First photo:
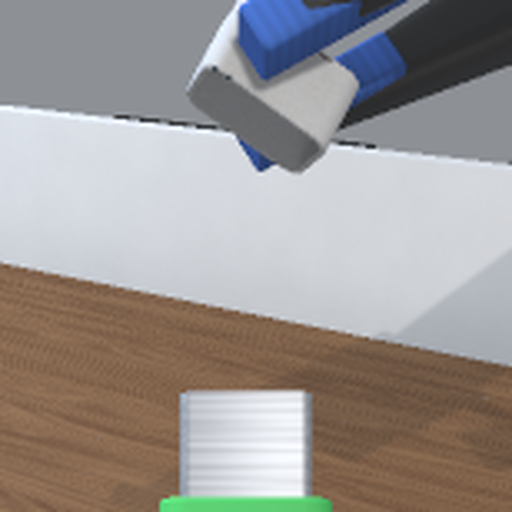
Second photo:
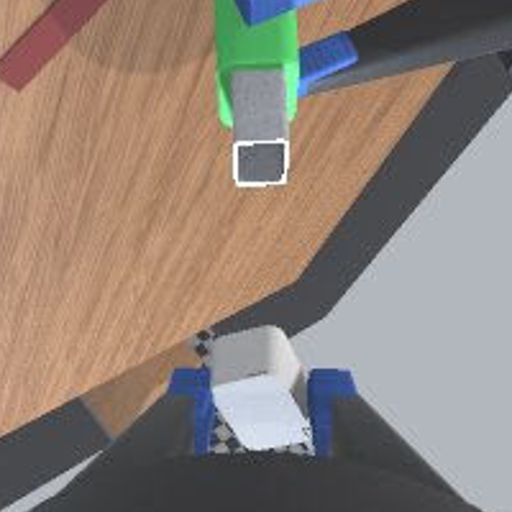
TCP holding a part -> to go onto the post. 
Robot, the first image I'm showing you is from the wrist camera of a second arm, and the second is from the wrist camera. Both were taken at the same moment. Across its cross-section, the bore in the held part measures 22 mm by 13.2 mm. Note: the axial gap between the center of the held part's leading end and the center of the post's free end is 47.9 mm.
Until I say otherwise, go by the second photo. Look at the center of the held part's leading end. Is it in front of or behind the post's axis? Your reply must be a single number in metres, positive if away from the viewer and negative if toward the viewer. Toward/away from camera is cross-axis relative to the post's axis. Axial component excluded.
-0.0015
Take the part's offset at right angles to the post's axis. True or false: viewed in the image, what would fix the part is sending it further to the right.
True
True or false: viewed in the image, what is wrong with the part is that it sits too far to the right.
False
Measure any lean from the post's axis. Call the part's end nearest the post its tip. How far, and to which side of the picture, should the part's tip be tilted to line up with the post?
3° to the left
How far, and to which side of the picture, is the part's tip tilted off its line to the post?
3° to the right
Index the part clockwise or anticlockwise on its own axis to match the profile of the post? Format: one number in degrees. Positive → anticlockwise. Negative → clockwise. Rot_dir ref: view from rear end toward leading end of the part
-21
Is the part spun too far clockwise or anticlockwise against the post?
anticlockwise
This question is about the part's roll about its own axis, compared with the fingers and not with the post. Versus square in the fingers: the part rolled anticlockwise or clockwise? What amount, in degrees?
anticlockwise, 21 deg
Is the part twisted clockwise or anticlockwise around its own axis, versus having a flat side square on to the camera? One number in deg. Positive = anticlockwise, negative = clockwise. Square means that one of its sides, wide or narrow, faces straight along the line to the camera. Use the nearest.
21
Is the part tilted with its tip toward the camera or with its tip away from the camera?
It's tilted 27° with its tip away from the camera.
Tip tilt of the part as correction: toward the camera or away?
As correction, the tip should be tilted 27° toward the camera.
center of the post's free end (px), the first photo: (246, 400)
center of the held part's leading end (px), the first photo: (254, 123)
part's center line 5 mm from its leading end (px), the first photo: (267, 98)
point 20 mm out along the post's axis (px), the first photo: (246, 281)
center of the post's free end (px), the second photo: (261, 164)
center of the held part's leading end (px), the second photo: (263, 365)
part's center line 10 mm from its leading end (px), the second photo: (262, 402)
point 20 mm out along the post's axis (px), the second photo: (265, 246)
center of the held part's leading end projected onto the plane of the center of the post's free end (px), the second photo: (253, 161)
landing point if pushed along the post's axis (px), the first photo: (254, 402)
